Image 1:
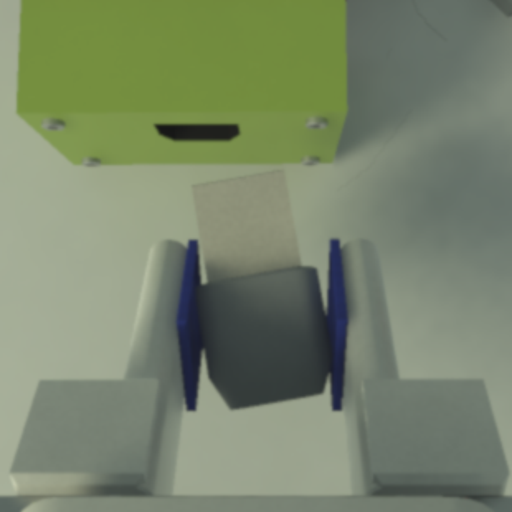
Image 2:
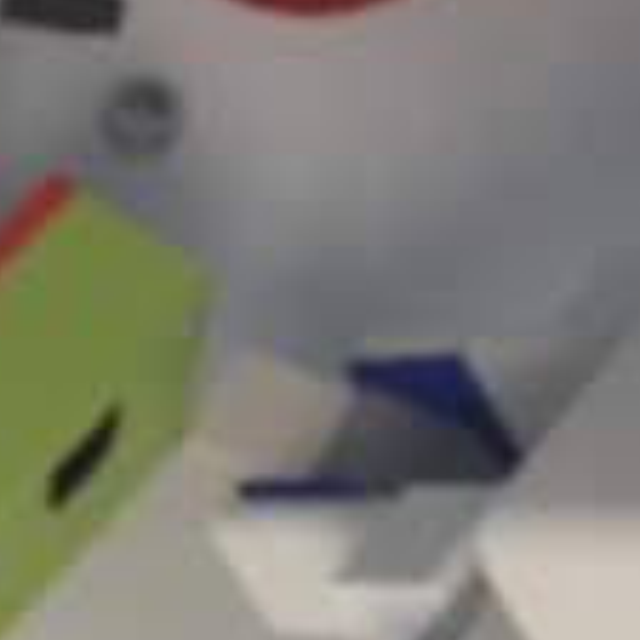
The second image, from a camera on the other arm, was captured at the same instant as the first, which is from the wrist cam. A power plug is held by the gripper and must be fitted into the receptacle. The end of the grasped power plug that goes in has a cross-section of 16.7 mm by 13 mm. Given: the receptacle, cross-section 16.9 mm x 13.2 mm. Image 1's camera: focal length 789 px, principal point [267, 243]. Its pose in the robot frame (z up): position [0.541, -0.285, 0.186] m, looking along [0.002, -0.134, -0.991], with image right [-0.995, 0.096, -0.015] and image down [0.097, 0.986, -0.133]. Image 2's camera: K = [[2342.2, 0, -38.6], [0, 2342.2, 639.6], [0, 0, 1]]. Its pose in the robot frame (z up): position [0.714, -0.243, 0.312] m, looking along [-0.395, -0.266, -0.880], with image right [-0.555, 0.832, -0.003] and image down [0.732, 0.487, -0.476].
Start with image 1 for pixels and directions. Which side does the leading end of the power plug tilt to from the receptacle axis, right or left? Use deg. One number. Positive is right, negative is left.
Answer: -10
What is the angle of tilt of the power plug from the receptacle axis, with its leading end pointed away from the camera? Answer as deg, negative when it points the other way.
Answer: 1
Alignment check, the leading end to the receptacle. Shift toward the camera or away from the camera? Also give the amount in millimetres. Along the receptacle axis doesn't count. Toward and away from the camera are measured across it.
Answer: 15 mm away
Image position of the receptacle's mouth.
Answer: [199, 132]
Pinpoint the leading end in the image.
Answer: [239, 184]
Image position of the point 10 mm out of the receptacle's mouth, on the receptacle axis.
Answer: [198, 180]
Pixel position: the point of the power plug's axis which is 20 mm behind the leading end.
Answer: [258, 291]
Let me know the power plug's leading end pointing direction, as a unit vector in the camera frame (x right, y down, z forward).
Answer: [-0.17, -0.98, 0.14]
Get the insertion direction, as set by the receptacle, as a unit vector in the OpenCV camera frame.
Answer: [0.00, -0.99, 0.13]
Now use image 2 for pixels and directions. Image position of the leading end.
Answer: [208, 415]
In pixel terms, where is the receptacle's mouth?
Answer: [83, 461]
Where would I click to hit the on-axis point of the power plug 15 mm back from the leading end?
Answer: [307, 459]
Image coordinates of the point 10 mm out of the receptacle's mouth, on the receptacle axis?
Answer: [138, 498]
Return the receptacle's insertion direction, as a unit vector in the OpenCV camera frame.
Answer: [-0.78, -0.55, 0.30]
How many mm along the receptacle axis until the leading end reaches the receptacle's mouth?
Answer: 14 mm
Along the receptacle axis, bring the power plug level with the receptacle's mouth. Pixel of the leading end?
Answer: [127, 362]
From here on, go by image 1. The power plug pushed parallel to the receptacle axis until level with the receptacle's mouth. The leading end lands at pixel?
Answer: [239, 111]
